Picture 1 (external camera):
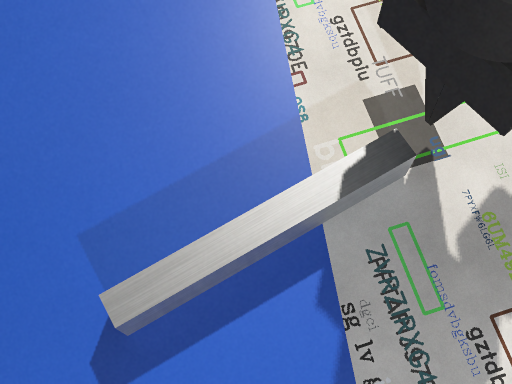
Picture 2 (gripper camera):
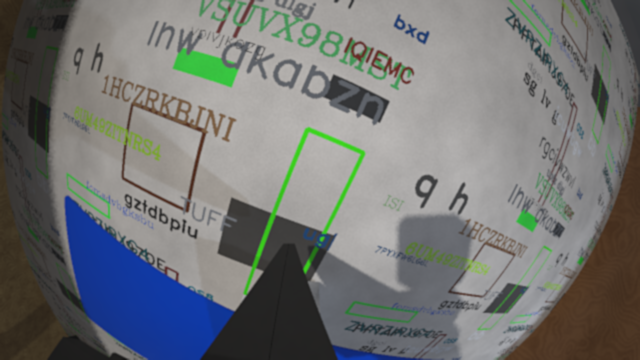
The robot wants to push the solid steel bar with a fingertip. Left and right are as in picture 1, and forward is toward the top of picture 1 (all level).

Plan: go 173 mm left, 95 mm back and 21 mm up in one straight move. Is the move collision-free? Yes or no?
No
